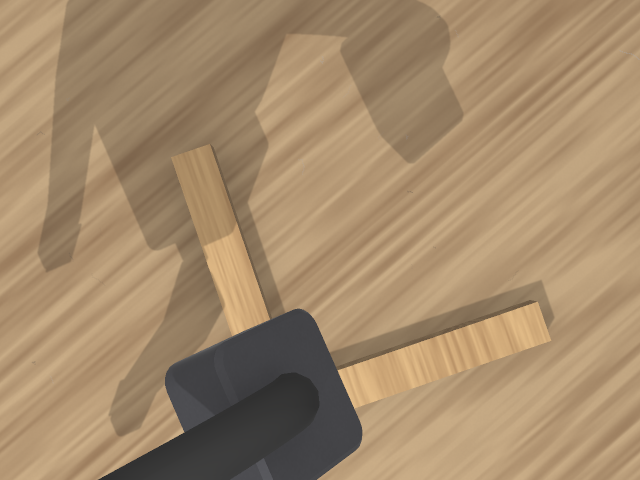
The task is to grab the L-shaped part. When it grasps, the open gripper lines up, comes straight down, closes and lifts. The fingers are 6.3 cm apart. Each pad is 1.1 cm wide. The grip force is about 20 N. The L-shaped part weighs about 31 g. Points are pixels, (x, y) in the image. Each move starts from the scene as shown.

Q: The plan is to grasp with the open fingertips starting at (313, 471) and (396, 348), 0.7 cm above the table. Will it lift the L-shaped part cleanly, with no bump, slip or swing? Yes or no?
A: No

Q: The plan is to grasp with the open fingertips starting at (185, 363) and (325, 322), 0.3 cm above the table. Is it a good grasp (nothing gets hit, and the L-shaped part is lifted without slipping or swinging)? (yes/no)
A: yes

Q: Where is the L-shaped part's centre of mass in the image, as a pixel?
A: (323, 323)

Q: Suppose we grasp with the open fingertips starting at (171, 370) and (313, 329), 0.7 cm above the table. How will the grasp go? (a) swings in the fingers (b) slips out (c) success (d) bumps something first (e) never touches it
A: c

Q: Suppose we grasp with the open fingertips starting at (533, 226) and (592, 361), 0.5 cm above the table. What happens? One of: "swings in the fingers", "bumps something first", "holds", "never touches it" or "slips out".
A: never touches it

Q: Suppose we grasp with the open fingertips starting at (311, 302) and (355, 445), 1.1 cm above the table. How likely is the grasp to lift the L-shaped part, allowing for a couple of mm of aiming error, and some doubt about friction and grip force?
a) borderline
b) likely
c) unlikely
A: a
